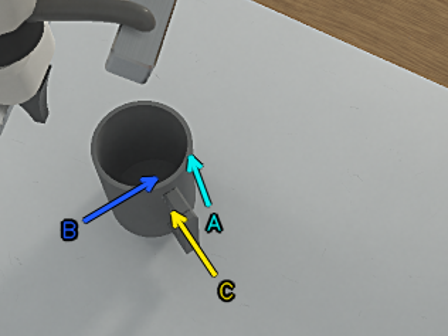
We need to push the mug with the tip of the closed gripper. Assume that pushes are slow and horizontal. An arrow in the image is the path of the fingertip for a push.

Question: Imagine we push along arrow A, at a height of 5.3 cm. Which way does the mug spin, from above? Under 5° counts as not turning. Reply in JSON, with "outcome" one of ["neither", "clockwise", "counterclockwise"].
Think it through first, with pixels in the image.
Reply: The push goes from [208, 204] to [190, 157].
In the image, it goes mostly up.
The center of mass is at [152, 182]. Projected to the push's height, it's at [151, 176].
The push's line passes right of the center of mass.
Pushing up, right of the center of mass, turns it counterclockwise.
Answer: {"outcome": "counterclockwise"}
